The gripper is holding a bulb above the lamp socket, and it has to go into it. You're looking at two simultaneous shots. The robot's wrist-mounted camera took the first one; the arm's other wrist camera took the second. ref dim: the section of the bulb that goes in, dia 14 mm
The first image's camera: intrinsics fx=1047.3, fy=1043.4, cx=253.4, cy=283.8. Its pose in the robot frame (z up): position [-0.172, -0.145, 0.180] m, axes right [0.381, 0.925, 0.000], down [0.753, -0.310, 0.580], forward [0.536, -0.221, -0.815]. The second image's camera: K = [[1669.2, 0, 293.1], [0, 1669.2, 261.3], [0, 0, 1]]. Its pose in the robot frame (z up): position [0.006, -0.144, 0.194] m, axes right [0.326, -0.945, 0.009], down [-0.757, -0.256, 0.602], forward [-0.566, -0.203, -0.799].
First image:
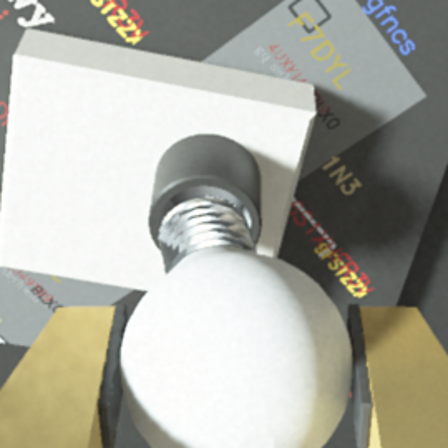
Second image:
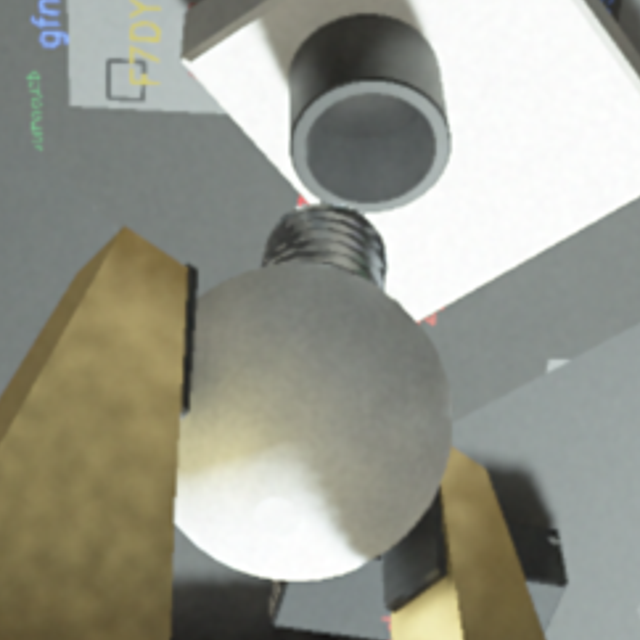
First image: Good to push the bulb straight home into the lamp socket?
Not yet. Tilt the bulb's back end 10 degrees to the left, pivoting on its leading end. Move the bulb 7.2 mm further from the camera. Then slide it straight in.
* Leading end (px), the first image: [203, 233]
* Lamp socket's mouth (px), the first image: [204, 225]
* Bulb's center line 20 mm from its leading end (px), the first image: [223, 313]
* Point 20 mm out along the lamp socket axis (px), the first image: [199, 297]
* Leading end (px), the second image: [327, 254]
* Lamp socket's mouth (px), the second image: [370, 149]
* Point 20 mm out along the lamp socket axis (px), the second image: [379, 254]
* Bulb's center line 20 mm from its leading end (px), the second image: [308, 353]
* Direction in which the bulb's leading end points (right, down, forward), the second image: [0.11, -0.50, 0.86]
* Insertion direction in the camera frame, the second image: [-0.01, -0.60, 0.80]
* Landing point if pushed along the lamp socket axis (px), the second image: [324, 185]
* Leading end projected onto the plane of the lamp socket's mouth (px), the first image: [207, 188]
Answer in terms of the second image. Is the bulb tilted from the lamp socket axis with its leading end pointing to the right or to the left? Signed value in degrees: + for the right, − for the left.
6
